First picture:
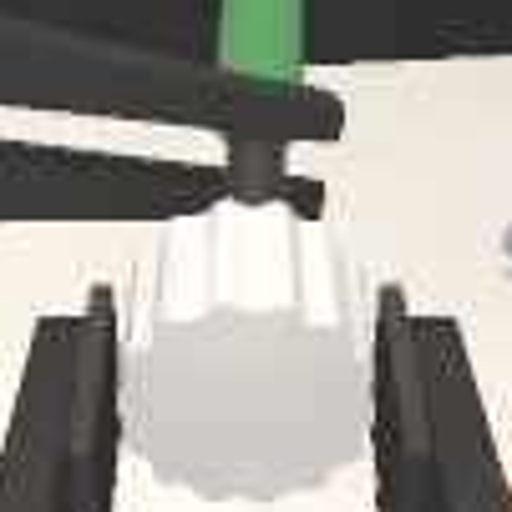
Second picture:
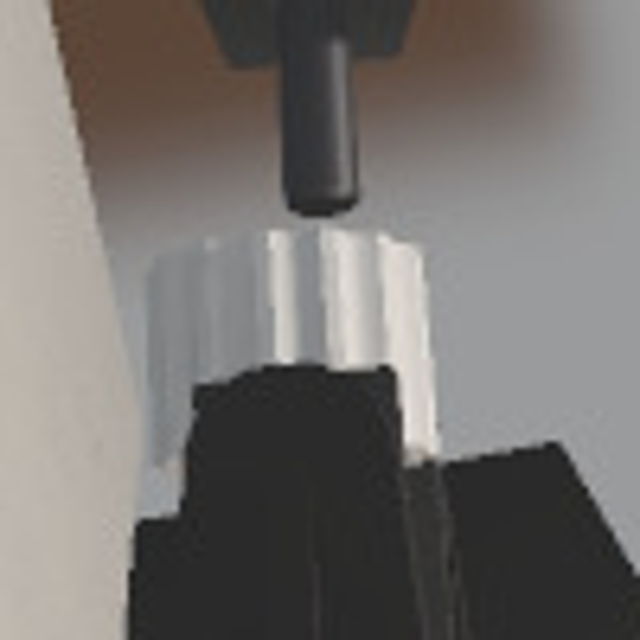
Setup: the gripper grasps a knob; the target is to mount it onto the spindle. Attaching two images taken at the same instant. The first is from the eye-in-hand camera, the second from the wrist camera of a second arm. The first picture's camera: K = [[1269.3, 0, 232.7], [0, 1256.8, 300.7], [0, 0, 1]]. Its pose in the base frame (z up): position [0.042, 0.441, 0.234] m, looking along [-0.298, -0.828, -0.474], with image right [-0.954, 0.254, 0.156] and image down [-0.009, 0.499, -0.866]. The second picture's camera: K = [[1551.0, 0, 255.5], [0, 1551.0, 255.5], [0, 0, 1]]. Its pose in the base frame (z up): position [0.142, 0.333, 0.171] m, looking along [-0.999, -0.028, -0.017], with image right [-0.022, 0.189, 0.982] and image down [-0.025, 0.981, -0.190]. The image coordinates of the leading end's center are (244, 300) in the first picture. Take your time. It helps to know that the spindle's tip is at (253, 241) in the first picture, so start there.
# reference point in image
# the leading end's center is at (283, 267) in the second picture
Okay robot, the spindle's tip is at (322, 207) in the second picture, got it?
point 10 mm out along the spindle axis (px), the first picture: (251, 295)
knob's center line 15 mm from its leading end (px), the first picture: (246, 391)
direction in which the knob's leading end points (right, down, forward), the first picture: [0.00, -0.59, 0.81]
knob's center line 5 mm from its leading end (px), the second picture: (286, 321)
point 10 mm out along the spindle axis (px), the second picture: (328, 311)
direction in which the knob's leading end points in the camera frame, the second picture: [-0.05, -0.96, 0.26]
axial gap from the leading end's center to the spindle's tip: 6 mm
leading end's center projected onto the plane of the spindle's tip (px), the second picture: (280, 209)
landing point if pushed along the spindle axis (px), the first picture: (246, 270)

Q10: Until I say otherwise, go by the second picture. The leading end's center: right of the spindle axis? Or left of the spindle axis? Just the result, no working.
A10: left

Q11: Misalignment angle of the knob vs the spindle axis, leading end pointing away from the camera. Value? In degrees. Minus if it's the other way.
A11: -2

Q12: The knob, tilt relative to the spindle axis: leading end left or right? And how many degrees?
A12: left, 1 degree

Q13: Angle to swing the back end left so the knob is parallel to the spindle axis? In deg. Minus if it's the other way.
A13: 1
